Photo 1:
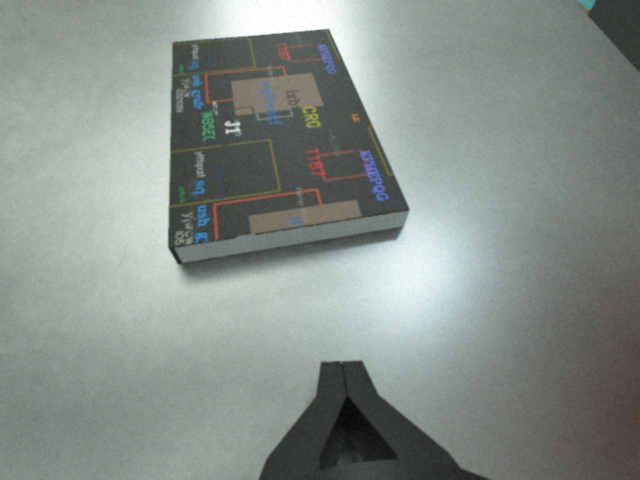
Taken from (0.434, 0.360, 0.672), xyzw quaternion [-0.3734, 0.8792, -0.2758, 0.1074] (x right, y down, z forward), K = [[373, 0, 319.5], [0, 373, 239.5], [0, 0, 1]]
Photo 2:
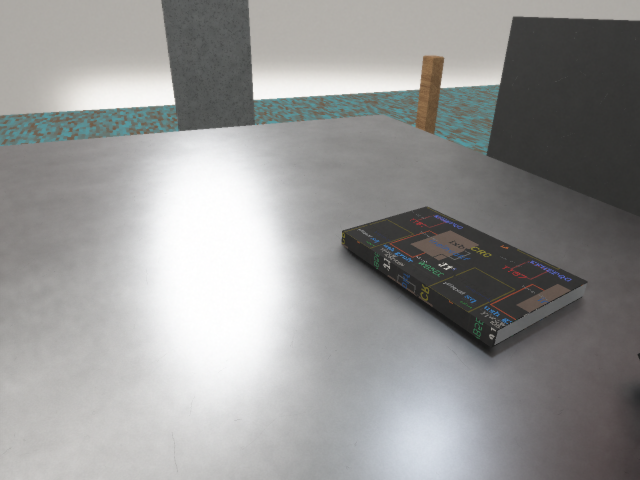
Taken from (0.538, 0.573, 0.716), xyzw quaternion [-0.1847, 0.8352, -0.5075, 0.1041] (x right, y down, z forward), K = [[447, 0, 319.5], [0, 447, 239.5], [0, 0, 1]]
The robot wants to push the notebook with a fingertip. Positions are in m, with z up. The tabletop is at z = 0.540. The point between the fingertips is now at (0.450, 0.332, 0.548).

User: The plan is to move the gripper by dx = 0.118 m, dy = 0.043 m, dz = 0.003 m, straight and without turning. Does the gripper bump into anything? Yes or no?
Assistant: No
